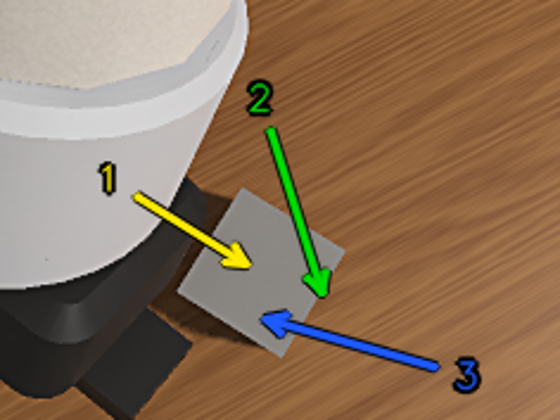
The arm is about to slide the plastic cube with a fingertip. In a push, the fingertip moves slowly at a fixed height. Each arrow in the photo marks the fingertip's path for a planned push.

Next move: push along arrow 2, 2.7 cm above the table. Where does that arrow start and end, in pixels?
From [270, 130] to [322, 292]

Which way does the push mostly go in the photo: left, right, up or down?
down

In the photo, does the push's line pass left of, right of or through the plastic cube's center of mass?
Right of it

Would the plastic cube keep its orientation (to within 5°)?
No.
